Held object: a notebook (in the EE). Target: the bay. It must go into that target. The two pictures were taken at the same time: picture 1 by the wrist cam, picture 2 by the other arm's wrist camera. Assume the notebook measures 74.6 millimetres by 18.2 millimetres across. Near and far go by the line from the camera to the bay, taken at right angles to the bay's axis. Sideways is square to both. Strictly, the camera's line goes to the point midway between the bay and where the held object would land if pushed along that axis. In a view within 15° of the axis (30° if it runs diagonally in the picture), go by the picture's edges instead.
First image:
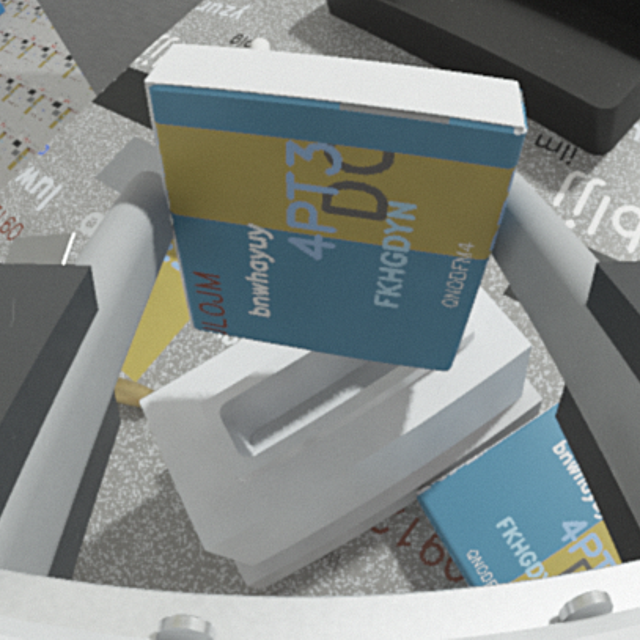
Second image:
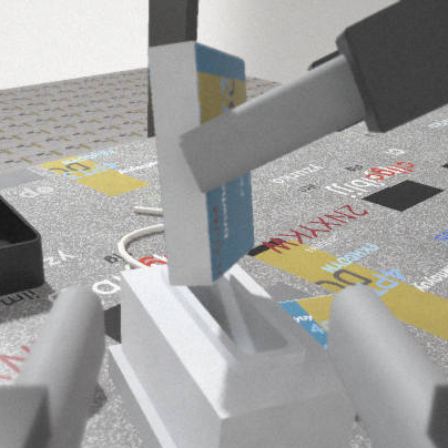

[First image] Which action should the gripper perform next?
Swing the notebook's back end 17 deg to the left and 3 deg toward the viewer, pivoting on its leading end. Roll it 39 deg anticlockwise, as seen from its back end. Move the notebook 2 mm to the left and 5 mm toward the viewer. Then guide it straight in.
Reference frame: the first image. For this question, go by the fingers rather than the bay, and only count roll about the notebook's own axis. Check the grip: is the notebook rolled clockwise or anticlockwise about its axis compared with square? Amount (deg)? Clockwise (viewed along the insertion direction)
12 deg clockwise
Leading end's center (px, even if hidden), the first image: [324, 329]
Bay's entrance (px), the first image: [336, 369]
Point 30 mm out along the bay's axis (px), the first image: [313, 326]
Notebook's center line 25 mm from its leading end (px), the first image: [327, 271]
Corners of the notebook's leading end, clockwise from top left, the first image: [210, 287], [452, 326], [449, 372], [193, 328]
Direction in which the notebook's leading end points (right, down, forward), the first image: [0.02, 0.73, 0.69]
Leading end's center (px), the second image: [216, 264]
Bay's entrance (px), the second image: [225, 303]
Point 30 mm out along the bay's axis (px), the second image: [231, 239]
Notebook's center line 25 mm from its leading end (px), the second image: [212, 204]
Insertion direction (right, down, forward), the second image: [-0.02, 0.84, 0.54]
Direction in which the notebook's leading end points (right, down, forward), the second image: [0.09, 0.95, 0.29]
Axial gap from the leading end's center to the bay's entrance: 18 mm
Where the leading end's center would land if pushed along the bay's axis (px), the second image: [213, 301]
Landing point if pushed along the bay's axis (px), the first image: [336, 354]
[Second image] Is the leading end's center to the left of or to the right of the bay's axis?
Left
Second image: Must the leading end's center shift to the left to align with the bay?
No
